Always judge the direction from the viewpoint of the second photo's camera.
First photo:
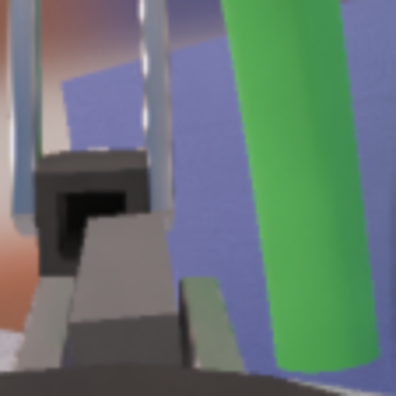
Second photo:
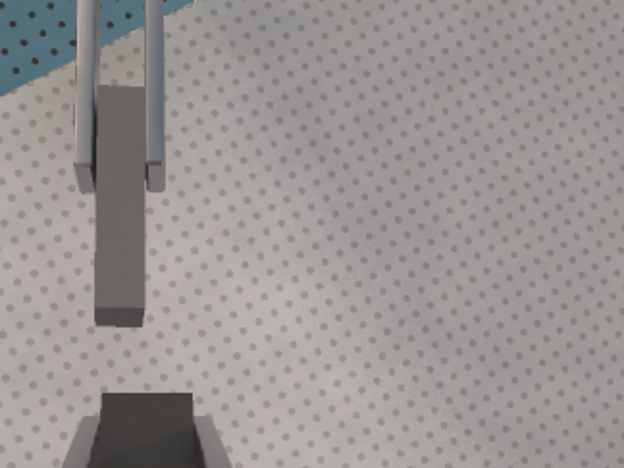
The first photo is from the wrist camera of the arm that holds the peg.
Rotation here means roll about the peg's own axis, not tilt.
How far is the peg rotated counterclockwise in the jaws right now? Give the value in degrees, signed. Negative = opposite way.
-6
